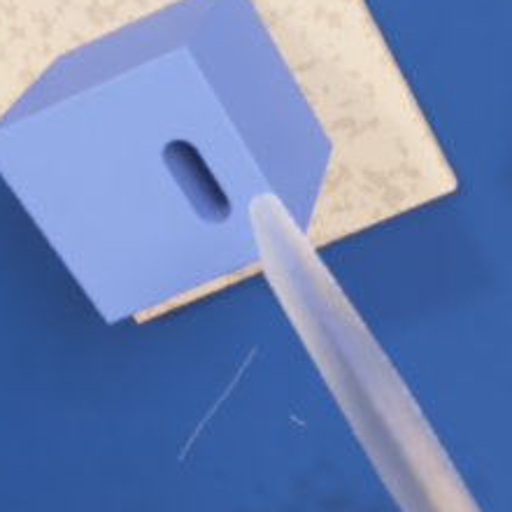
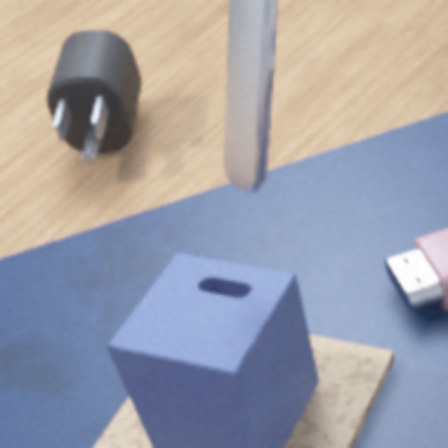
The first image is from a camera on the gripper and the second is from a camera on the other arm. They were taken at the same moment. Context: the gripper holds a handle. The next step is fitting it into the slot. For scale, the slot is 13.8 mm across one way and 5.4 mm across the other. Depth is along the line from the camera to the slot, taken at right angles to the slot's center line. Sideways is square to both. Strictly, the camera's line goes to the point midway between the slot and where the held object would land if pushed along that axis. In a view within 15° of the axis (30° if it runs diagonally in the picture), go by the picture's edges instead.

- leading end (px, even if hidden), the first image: (266, 227)
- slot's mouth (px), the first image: (197, 182)
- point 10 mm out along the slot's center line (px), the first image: (182, 210)
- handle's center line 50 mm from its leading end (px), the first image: (370, 395)
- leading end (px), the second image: (244, 188)
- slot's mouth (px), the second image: (224, 287)
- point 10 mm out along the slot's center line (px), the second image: (215, 255)
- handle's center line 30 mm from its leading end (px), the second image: (250, 55)
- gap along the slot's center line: 0.020 m
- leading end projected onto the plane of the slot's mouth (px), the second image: (260, 255)
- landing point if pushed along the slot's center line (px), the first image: (288, 168)
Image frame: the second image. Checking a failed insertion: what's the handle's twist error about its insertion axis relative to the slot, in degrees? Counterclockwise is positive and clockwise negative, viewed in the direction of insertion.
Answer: -18°
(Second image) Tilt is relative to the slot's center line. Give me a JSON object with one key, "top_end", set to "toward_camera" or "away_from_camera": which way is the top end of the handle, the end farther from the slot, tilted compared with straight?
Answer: {"top_end": "away_from_camera"}
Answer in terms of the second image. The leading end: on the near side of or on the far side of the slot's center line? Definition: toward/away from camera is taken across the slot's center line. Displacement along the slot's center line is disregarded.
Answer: far side
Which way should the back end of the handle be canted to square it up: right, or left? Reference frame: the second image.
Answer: It should be canted left.
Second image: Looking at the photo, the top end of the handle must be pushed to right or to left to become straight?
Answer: left
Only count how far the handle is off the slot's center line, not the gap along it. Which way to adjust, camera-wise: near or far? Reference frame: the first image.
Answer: Far.
